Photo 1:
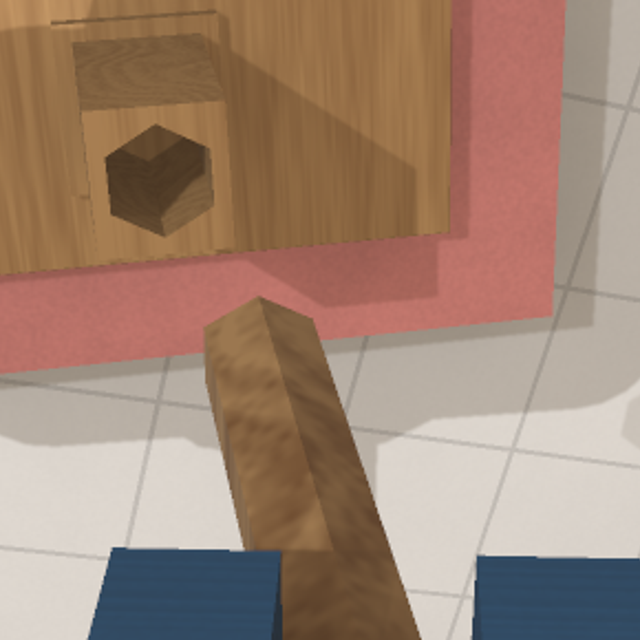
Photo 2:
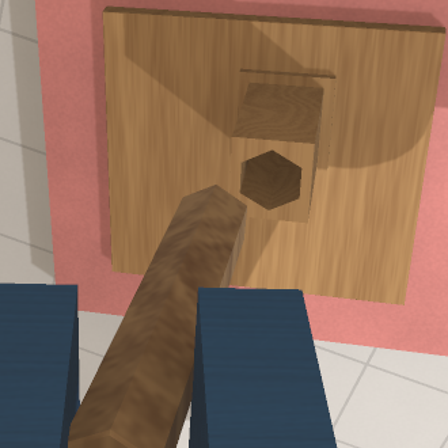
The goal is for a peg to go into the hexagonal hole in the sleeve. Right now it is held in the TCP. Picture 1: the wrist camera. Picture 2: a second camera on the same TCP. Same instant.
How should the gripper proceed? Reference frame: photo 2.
Swing the peg's back end 6° to the far side, pivoting on its tip. Move the peg 7.2 mm right and 5.5 mm to the far side. Then slide it straight in.
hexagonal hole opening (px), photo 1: (160, 181)
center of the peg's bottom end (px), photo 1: (258, 347)
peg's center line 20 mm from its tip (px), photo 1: (296, 482)
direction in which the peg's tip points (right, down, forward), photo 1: [-0.21, -0.59, 0.78]
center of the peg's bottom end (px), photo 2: (213, 217)
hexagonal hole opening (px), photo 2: (270, 180)
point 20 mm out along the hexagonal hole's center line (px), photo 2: (256, 241)
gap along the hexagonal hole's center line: 25.0 mm
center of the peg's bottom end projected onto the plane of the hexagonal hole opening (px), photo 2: (237, 142)
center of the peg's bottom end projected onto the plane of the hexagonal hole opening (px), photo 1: (225, 238)
